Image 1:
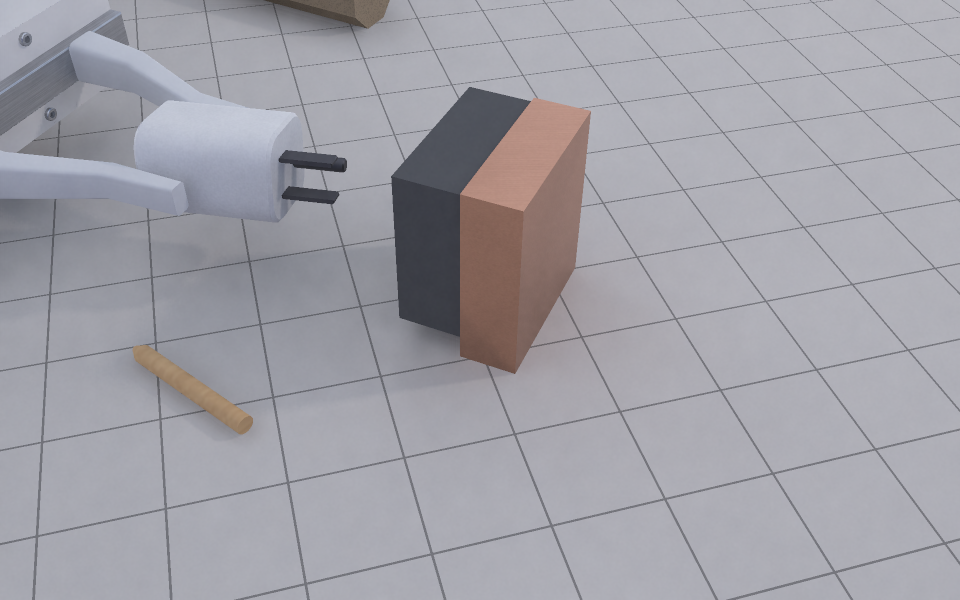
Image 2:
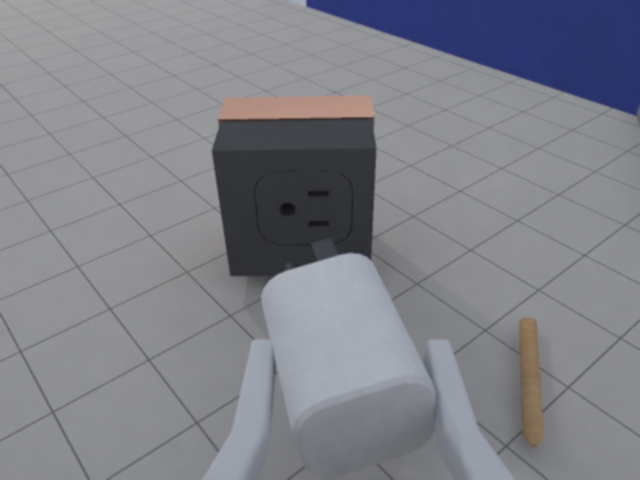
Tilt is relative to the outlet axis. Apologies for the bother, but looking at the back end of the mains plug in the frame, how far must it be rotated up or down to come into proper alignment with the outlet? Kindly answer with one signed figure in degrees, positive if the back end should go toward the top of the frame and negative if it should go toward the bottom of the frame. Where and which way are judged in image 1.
+9°

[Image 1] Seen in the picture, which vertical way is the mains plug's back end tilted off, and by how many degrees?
Down, 9°

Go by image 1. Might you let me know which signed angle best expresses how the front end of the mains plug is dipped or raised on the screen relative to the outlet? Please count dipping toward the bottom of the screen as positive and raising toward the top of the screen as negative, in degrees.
-9°

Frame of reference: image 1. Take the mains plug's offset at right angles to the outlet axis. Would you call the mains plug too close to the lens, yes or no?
Yes

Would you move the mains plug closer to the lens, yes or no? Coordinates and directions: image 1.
No

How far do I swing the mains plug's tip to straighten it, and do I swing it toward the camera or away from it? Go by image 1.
10°, toward the camera

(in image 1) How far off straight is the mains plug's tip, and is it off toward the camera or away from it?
10°, away from the camera
